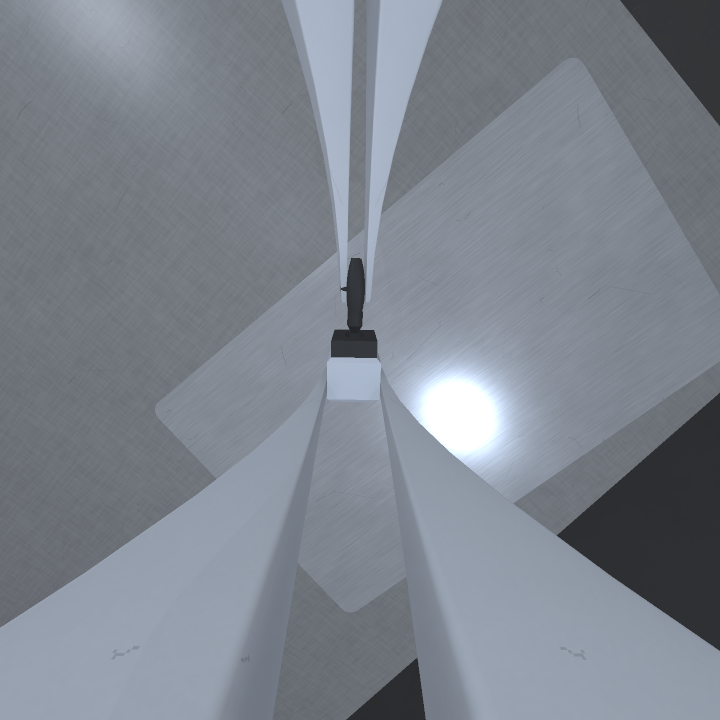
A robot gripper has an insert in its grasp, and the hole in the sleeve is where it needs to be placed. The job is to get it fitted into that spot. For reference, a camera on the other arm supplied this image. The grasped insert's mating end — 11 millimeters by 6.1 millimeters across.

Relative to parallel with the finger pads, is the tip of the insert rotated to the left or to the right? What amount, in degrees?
0 deg
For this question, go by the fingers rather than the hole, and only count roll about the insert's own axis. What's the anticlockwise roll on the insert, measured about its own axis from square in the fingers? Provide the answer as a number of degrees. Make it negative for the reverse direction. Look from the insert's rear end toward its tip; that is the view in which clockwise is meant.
-13
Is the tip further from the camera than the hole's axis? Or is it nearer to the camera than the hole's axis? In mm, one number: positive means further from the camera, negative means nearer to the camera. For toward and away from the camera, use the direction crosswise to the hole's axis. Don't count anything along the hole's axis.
+4
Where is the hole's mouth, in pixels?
(354, 334)
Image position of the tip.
(354, 331)
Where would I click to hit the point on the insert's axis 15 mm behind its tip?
(355, 294)
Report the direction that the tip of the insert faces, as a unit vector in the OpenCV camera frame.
[-0.03, 0.96, 0.27]
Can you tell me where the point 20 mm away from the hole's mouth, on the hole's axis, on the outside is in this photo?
(355, 283)
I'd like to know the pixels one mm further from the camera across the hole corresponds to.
0.5
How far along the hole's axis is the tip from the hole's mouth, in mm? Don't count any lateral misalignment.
0 mm
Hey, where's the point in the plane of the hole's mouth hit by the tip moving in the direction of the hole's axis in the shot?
(354, 333)
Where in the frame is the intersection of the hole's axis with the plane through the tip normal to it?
(354, 333)
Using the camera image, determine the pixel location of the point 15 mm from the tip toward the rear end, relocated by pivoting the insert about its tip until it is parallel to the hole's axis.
(355, 294)
